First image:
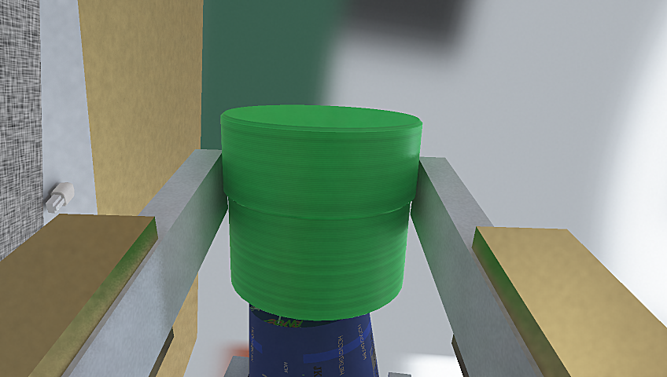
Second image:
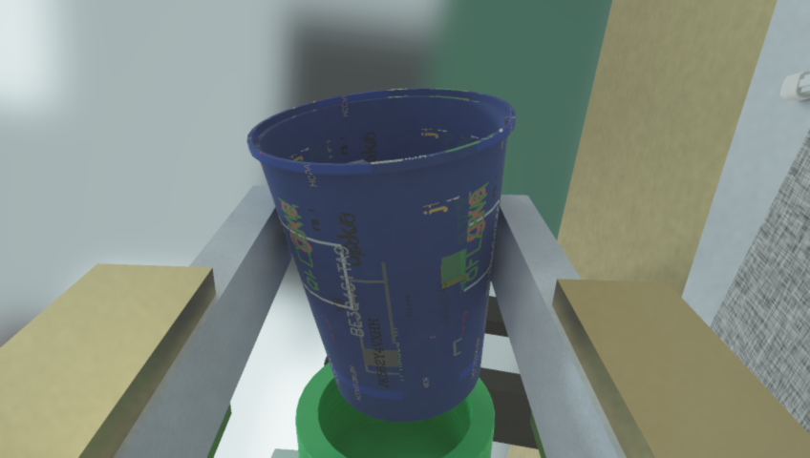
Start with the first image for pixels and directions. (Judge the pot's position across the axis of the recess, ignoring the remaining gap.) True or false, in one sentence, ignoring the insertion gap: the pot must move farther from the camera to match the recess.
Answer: False, it must not move farther from the camera.

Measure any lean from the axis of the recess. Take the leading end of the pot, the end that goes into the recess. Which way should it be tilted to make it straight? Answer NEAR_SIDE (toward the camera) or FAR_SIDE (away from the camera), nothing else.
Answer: NEAR_SIDE

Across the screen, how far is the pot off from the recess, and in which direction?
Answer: 3.4 mm to the left

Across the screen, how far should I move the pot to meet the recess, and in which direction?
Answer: 3.4 mm to the right

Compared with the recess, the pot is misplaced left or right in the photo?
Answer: Left

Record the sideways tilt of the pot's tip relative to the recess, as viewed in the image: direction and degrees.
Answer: Left, 5°

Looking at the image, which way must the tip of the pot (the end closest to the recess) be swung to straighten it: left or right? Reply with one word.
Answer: right
